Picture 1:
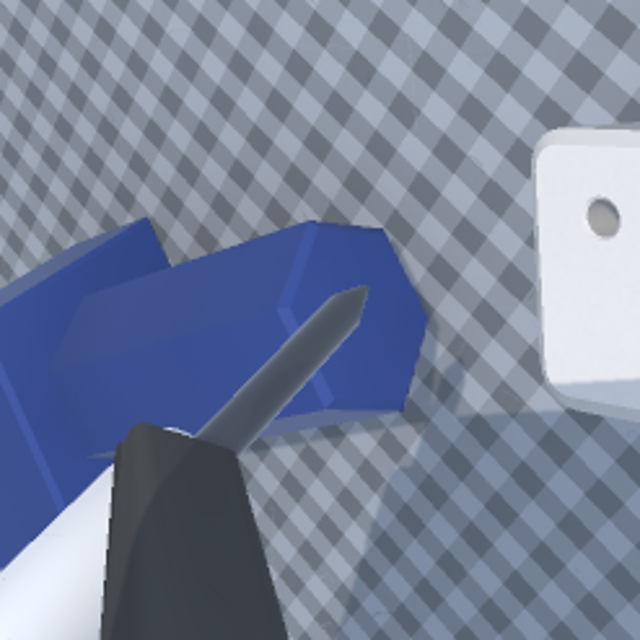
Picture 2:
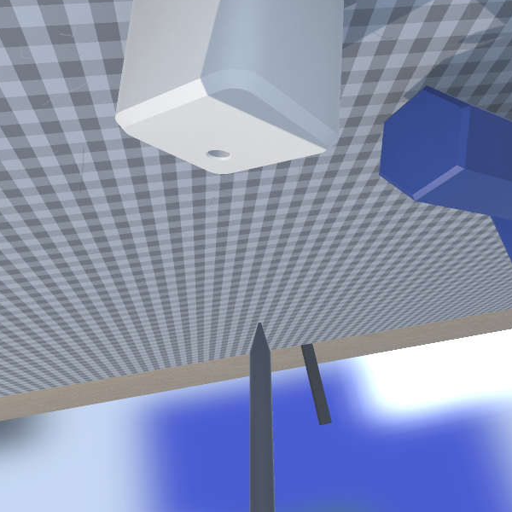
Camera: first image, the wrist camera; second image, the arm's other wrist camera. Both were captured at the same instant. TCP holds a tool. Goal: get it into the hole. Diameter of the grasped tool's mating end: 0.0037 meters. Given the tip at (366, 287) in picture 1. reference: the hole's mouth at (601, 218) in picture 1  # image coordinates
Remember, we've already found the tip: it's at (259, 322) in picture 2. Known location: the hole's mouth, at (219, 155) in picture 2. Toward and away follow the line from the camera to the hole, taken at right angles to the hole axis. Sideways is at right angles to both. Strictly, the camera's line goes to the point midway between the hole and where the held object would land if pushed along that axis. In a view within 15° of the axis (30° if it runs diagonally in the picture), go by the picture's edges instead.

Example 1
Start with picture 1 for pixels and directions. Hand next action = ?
Swing the tool's tail end 19 degrees up in the image and 10 degrees farther from the camera, pivoting on its tip. Move the tool 0.003 m up in the image and 0.010 m closer to the camera. Then slide it straight in.

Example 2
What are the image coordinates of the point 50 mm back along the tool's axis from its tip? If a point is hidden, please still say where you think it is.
(77, 595)

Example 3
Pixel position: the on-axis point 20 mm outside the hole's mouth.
(497, 235)

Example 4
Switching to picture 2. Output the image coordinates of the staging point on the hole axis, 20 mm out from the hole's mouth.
(208, 262)

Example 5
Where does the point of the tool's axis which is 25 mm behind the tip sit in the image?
(261, 479)

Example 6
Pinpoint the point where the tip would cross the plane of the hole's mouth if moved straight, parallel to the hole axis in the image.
(271, 167)

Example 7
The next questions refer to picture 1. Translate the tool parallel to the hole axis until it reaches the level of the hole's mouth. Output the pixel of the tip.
(530, 256)
